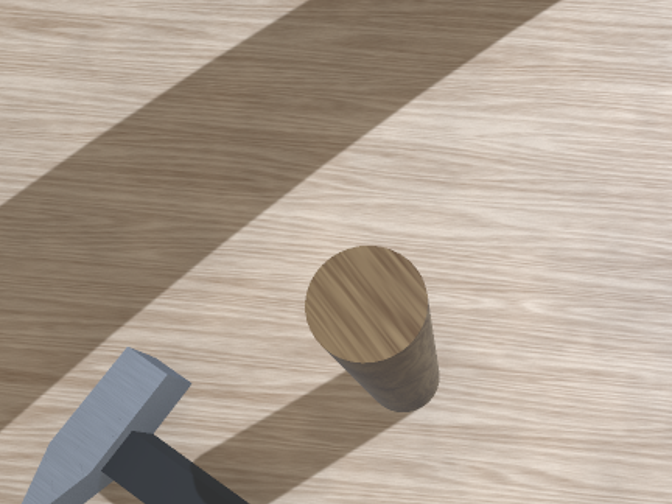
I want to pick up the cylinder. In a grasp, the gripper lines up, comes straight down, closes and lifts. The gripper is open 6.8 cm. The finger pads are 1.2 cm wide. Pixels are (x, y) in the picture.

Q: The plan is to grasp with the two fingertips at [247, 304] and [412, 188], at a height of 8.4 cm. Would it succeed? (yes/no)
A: no
